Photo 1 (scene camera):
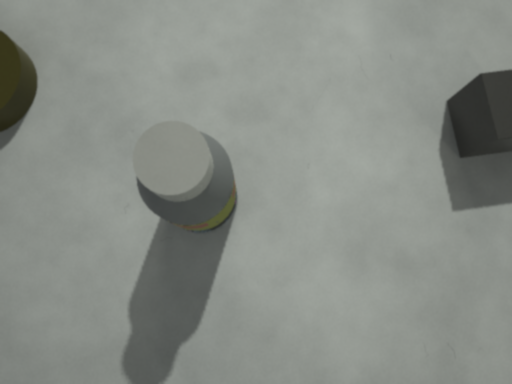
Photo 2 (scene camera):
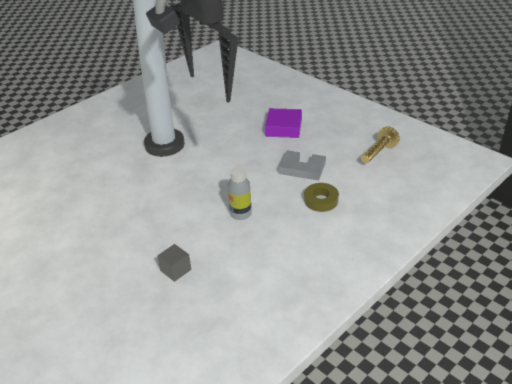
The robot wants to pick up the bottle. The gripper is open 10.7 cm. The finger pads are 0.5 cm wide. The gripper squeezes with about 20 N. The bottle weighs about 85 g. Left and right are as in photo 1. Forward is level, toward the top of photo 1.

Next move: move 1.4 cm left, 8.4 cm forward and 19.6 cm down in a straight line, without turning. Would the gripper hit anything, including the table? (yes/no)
yes
